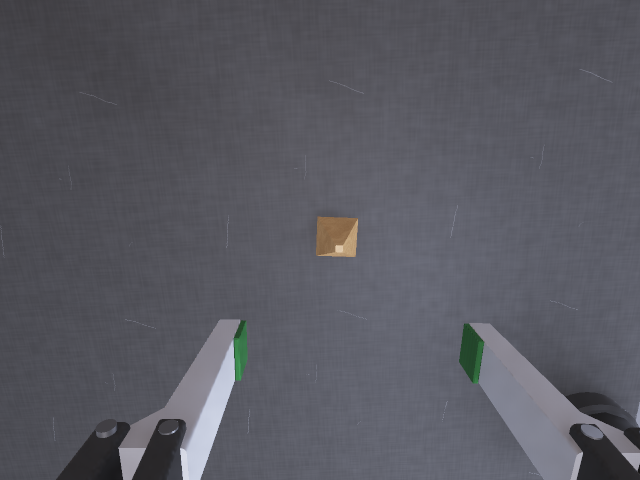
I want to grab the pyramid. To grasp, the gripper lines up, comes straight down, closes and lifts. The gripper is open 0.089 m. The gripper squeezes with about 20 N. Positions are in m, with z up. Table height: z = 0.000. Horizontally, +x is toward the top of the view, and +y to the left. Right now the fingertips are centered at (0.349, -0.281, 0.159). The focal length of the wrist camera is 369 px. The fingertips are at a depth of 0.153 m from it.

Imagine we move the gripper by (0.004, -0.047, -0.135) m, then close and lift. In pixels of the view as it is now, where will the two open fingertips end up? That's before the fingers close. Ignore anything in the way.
(340, 243) and (456, 245)

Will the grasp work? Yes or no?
No
